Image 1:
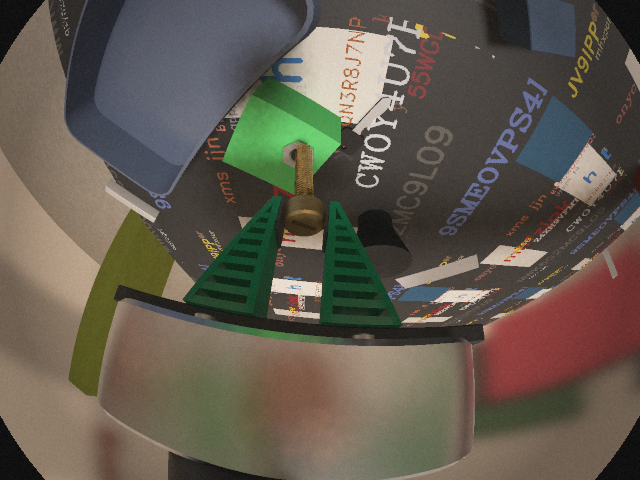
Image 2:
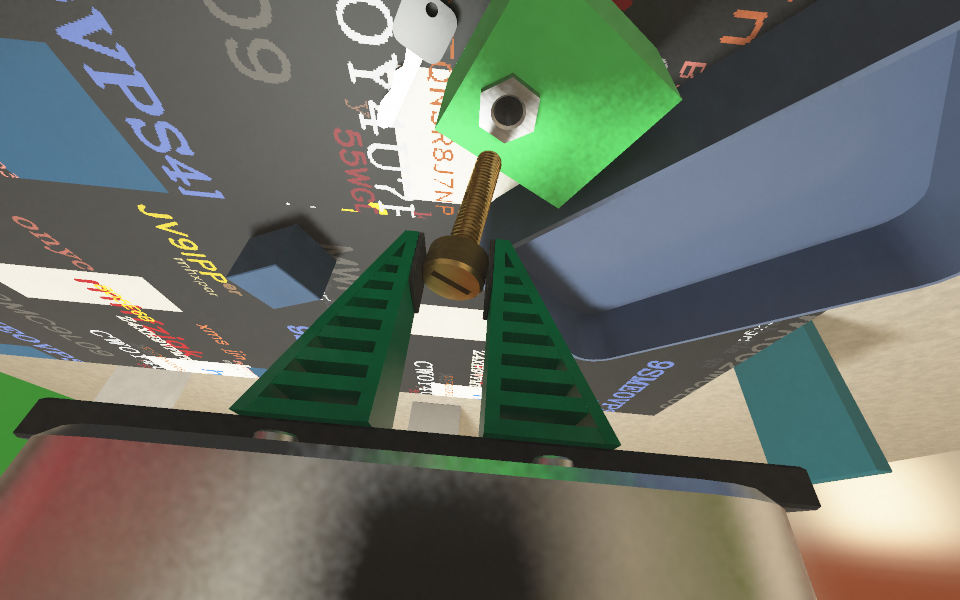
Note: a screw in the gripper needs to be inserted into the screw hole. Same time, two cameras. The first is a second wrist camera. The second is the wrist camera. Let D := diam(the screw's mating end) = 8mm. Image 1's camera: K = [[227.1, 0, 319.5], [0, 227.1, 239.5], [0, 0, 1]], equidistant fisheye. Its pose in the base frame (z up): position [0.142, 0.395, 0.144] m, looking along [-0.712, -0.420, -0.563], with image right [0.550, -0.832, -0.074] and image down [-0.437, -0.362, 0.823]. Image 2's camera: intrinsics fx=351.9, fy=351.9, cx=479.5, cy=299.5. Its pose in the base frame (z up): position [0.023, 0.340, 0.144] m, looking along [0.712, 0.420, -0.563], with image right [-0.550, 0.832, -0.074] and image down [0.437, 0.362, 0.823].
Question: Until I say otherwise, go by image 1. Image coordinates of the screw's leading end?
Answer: (303, 149)
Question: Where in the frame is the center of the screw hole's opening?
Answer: (298, 156)
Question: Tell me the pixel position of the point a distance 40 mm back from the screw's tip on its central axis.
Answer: (304, 208)
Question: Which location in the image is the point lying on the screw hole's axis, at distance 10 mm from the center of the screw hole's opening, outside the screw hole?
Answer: (295, 166)
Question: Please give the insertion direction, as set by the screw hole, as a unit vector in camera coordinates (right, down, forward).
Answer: [0.07, -0.82, 0.56]
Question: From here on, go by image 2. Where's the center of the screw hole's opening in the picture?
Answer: (508, 112)
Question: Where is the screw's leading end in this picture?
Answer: (489, 161)
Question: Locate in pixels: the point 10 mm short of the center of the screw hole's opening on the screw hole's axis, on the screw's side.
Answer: (507, 131)
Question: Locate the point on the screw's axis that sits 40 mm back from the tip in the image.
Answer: (459, 256)
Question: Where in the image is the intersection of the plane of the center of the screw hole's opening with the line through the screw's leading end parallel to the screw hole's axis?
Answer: (491, 144)
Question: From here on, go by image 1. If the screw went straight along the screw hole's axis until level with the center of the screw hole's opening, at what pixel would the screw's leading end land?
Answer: (305, 140)
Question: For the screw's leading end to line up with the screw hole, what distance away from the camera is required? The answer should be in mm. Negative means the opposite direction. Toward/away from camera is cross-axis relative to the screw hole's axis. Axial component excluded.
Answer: 11.3
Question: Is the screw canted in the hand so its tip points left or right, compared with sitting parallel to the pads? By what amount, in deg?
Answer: left, 7°
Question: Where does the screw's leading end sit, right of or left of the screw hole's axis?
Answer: right
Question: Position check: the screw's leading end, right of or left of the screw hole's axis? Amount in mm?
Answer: right, 2.1 mm
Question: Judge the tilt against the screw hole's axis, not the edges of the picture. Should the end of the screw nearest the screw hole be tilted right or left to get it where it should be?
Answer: right
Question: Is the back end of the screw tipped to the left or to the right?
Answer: right
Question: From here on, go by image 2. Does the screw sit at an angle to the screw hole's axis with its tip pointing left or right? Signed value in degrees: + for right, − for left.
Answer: 7
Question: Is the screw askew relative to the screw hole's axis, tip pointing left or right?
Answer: right
